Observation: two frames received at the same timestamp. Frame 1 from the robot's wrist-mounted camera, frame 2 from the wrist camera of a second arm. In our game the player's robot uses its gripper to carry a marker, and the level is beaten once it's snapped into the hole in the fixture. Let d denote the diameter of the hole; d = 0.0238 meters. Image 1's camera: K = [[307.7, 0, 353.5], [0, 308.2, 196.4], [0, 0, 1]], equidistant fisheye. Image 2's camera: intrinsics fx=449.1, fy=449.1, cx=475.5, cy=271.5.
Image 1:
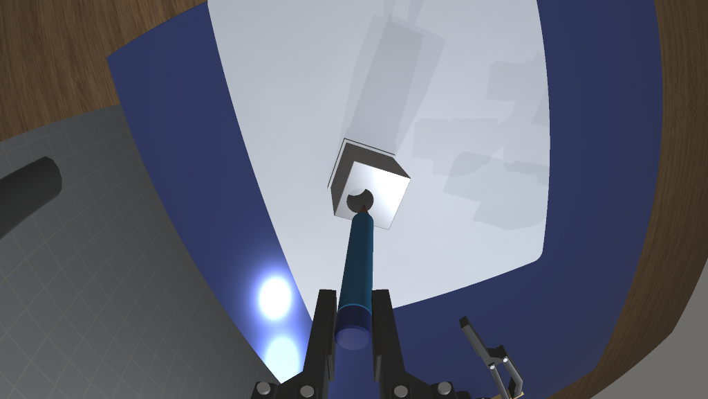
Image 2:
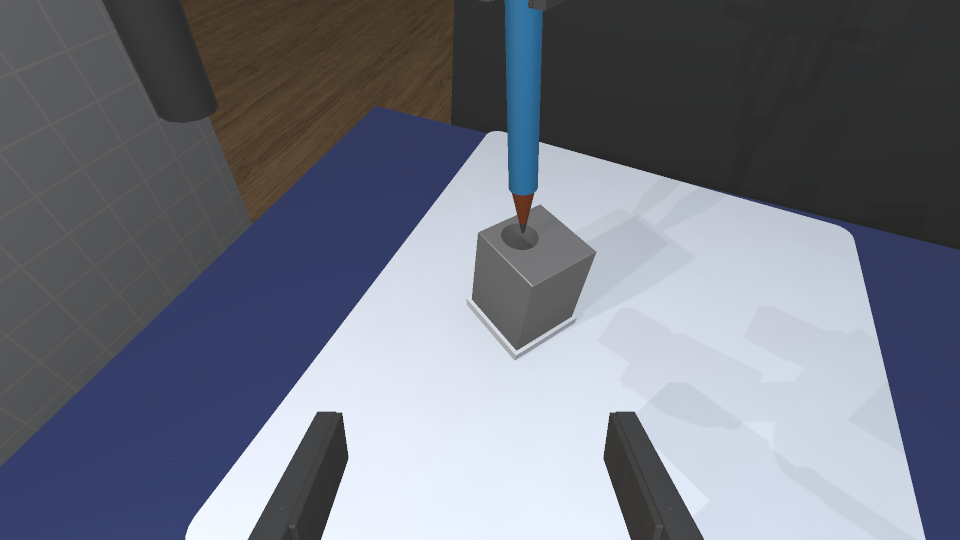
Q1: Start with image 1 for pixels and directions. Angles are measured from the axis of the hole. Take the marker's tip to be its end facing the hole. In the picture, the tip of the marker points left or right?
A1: right
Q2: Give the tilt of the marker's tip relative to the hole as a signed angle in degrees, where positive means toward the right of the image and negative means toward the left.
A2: +9°
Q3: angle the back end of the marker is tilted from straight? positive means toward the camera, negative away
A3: +5°
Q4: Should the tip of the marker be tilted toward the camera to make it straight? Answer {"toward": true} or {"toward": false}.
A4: {"toward": true}
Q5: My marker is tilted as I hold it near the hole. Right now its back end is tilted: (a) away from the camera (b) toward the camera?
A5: b
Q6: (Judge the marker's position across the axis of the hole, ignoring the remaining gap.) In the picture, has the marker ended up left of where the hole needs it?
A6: No
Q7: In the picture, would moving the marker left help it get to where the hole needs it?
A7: Yes
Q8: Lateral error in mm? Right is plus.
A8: 2 mm
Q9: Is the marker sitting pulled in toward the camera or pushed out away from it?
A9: Pushed out away from the camera, 3 mm.
